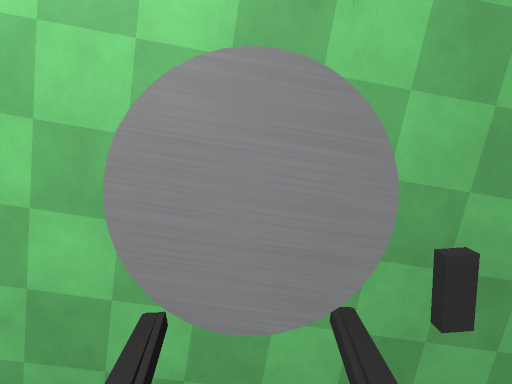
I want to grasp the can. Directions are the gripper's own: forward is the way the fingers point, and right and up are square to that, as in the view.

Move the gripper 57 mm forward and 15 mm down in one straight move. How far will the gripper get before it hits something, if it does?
All the way

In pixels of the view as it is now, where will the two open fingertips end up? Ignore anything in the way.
[196, 252] and [299, 250]

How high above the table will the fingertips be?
30 mm
